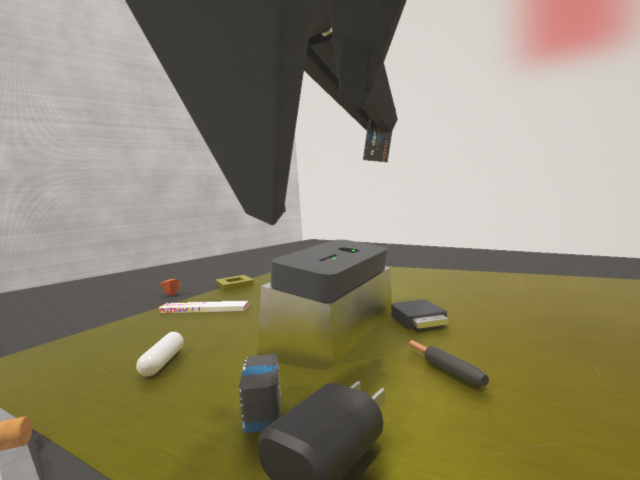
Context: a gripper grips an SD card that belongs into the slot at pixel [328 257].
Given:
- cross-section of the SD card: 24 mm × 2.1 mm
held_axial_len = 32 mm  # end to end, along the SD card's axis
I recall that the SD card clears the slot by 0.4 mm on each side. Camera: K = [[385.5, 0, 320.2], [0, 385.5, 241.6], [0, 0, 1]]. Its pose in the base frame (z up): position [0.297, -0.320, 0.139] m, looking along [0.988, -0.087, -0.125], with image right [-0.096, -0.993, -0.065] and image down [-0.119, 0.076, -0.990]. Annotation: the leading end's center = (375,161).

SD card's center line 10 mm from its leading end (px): (378,144)
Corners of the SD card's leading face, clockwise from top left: (362,160), (384,162), (387,162), (365,160)
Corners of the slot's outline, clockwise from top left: (317,260), (334,254), (338,254), (321,261)
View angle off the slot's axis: 75.9°
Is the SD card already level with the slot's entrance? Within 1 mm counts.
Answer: No
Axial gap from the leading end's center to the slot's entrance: 67 mm
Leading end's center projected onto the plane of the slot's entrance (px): (363,270)
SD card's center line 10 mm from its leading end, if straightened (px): (377,144)
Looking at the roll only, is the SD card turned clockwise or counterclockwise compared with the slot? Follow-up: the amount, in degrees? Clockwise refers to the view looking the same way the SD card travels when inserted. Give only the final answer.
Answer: 12.1° clockwise
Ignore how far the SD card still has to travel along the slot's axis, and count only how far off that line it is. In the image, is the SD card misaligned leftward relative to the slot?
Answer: No
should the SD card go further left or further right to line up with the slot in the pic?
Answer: further left
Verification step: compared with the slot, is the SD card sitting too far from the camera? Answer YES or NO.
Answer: NO
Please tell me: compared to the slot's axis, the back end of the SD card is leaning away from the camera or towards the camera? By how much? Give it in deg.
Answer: 1.6° towards
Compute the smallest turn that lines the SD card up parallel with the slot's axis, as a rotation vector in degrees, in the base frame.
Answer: [-2, 2, 0]
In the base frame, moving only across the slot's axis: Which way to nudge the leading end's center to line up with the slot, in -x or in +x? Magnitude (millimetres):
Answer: Can't tell exactly from this view: somewhere between 24 mm +x and 36 mm +x. A closer look or another angle would help.
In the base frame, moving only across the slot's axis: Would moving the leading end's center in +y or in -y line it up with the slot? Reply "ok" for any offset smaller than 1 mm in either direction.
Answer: +y
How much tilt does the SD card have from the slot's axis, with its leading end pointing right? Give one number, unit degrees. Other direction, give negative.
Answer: -2.0
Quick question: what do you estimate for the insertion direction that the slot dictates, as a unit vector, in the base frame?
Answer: [0.10, 0.14, -0.99]
